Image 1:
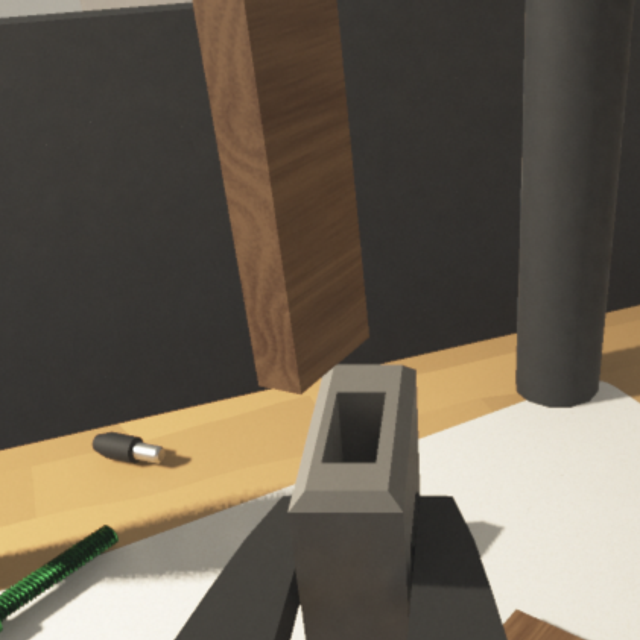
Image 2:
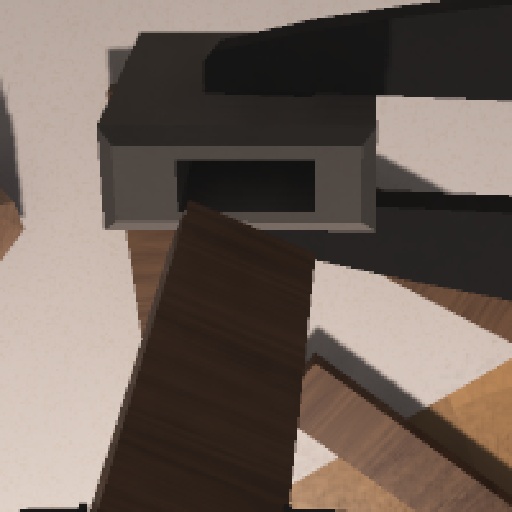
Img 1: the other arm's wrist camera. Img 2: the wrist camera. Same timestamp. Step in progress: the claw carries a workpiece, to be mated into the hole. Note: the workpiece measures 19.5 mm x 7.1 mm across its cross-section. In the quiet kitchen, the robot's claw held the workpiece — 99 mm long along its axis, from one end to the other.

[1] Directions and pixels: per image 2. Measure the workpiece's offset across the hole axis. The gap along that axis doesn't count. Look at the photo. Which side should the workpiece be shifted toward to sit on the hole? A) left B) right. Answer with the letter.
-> A
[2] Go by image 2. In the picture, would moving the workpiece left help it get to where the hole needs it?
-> Yes
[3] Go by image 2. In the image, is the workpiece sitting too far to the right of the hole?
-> Yes
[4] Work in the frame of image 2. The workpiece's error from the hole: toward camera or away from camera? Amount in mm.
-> Away from camera, 4.9 mm.
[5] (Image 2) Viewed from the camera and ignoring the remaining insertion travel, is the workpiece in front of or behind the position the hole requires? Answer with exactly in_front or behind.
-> behind
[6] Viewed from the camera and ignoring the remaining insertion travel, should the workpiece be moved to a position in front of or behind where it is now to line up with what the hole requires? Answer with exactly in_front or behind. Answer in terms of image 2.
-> in_front
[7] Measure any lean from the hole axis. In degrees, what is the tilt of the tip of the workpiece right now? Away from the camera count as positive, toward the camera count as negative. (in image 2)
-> -2°
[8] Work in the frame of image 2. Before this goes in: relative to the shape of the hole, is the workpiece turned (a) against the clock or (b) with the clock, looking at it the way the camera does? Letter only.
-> b
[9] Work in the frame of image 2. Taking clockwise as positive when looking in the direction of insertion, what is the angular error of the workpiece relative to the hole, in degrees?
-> 24°
